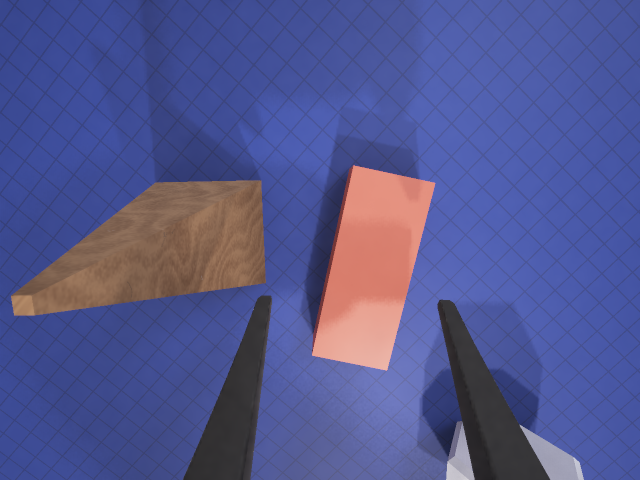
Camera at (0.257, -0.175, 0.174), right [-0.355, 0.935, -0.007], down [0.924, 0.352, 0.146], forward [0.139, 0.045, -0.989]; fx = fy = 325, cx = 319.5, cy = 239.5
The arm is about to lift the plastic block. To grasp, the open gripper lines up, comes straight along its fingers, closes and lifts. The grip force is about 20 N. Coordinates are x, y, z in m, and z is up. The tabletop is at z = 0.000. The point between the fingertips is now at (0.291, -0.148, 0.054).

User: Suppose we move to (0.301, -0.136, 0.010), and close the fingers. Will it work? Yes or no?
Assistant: Yes
